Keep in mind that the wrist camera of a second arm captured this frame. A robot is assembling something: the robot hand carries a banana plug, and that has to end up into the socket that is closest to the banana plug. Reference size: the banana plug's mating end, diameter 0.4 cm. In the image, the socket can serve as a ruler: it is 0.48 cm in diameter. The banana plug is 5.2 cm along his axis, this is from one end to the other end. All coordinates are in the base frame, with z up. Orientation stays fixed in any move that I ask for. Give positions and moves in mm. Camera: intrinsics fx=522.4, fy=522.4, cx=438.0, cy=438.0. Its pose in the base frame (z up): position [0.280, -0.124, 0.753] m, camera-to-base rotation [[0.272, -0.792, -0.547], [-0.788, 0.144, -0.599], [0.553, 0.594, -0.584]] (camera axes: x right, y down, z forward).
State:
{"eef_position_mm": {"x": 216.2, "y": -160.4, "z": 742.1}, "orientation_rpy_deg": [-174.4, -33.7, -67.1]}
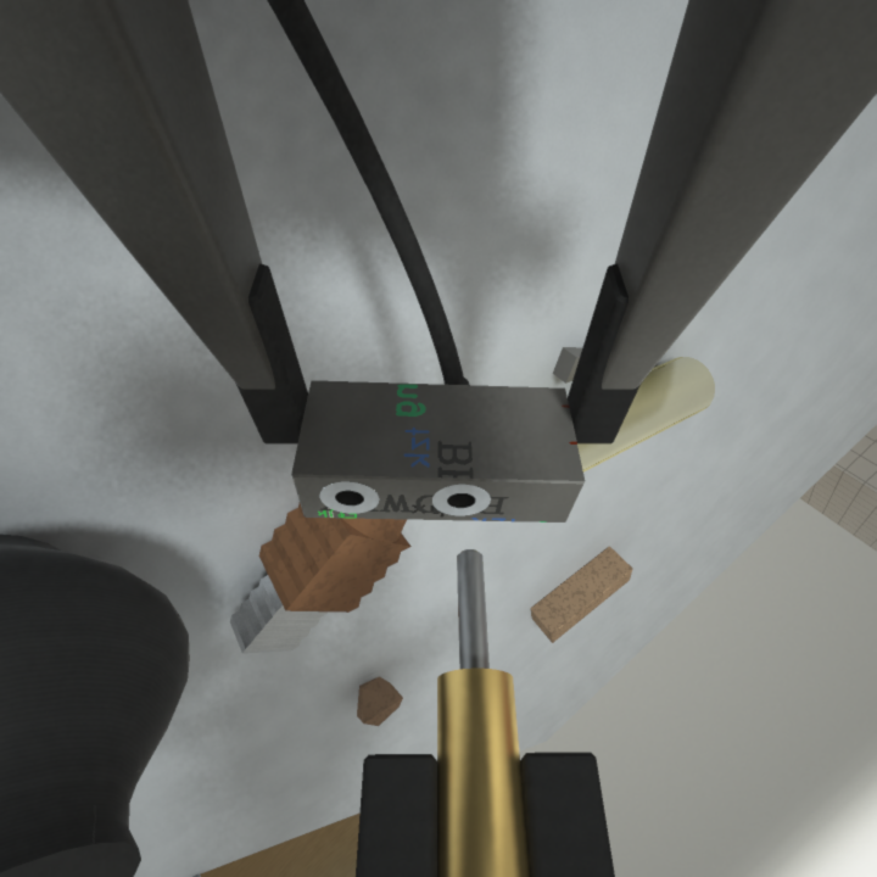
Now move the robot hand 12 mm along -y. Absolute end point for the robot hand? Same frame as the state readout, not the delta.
{"x": 216.2, "y": -172.4, "z": 742.1}
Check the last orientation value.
[-174.4, -33.7, -67.1]
